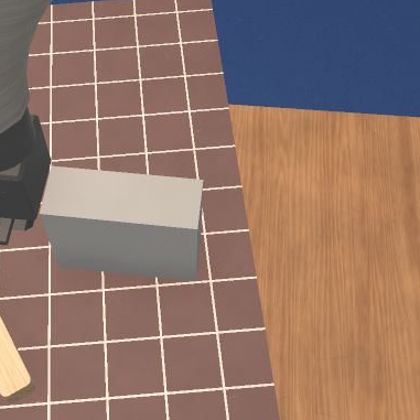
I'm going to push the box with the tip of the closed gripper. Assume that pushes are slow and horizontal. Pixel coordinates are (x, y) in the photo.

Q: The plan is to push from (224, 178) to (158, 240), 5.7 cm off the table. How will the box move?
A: It slides, and turns clockwise by about 35° (seen from above).
